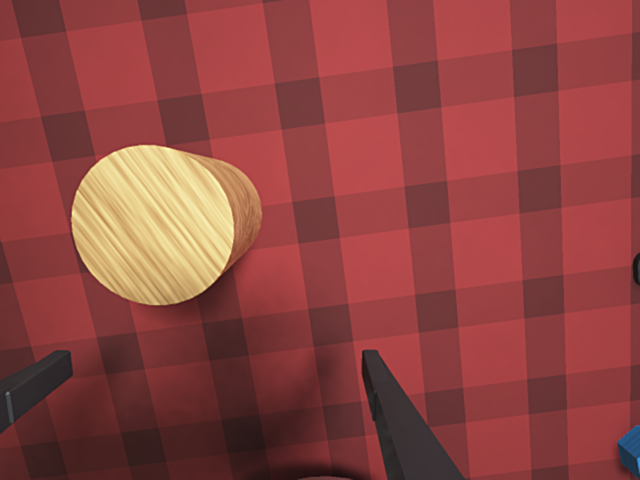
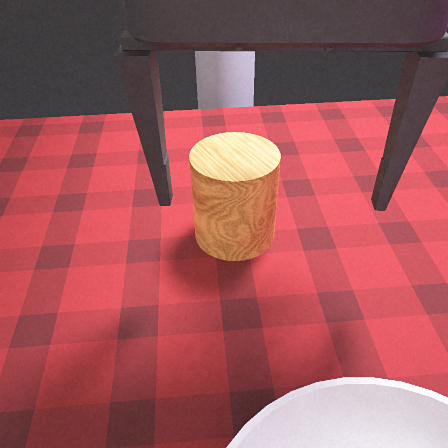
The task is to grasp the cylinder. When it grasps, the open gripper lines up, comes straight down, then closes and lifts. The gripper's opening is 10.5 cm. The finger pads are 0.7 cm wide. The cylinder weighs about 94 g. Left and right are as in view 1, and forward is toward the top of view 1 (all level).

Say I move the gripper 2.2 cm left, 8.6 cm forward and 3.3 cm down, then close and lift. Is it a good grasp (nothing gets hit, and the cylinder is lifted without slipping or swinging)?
No.

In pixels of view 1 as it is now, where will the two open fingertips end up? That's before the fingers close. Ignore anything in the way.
[50, 129] and [302, 131]

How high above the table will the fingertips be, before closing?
3.3 cm

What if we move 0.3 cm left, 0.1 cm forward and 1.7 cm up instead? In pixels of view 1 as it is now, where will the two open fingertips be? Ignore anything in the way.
[25, 385] and [358, 385]

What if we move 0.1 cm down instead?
[74, 361] and [361, 361]
